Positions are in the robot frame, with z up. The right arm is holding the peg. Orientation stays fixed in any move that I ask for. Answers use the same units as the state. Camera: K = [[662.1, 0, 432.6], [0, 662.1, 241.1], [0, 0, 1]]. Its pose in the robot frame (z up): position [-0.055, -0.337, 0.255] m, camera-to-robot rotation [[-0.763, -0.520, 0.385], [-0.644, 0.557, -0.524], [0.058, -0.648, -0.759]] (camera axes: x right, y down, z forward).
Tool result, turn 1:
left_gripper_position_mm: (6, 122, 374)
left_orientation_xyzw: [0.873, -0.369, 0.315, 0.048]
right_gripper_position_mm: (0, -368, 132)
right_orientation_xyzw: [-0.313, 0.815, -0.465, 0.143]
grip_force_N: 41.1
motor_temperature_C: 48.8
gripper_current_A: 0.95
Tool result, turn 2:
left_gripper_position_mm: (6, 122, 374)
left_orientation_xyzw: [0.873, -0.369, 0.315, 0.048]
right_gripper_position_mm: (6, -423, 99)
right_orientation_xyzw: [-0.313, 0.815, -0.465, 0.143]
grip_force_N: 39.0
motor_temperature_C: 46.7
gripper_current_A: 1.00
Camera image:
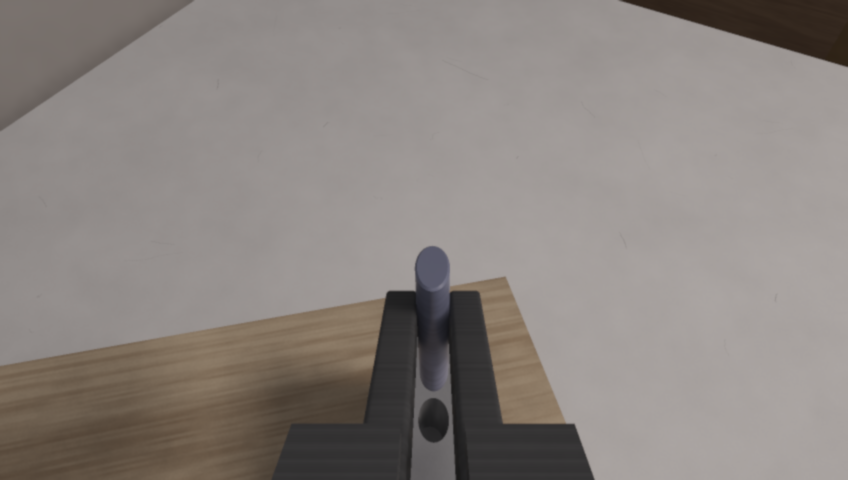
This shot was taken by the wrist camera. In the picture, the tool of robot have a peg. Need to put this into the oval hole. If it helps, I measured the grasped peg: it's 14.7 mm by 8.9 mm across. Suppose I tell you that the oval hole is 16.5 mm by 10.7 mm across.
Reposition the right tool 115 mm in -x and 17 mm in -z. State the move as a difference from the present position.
(-115, 0, -17)
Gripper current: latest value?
1.00 A
